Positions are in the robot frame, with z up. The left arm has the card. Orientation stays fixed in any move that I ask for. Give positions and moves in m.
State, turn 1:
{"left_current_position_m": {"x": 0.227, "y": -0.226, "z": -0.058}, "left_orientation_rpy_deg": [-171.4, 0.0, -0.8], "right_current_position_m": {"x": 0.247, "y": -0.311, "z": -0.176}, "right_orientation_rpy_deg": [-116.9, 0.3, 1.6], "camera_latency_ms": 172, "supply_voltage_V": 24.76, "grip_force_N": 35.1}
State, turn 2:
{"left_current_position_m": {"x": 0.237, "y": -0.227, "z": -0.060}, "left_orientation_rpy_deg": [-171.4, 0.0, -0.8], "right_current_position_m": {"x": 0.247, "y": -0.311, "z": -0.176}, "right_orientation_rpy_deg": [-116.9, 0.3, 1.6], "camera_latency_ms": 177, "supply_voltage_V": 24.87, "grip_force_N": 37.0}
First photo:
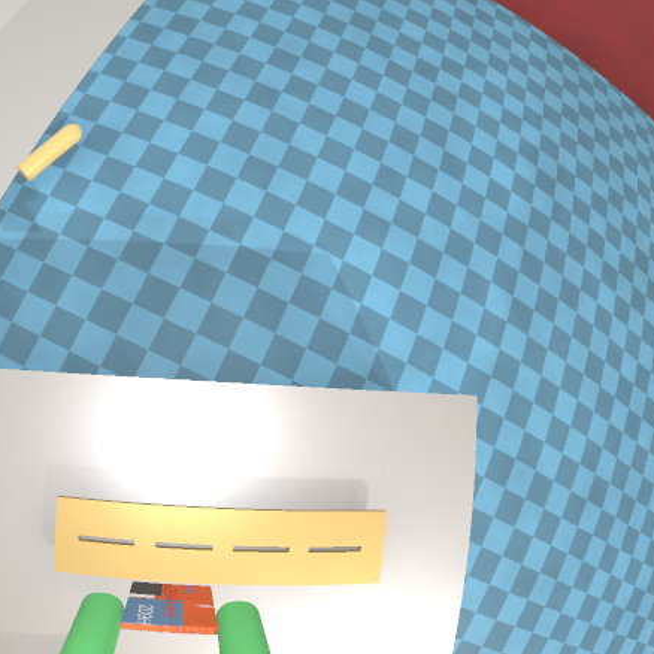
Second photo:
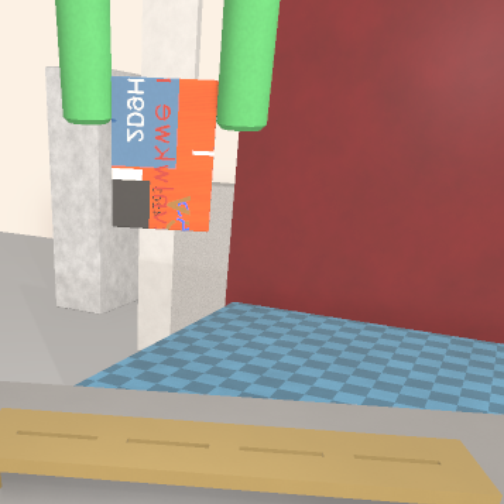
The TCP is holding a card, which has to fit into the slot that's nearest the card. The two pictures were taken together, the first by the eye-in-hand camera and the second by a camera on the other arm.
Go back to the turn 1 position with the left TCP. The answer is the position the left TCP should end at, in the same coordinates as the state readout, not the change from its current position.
{"x": 0.227, "y": -0.226, "z": -0.058}

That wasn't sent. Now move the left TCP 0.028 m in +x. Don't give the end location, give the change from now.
{"x": 0.028, "y": 0.000, "z": 0.000}
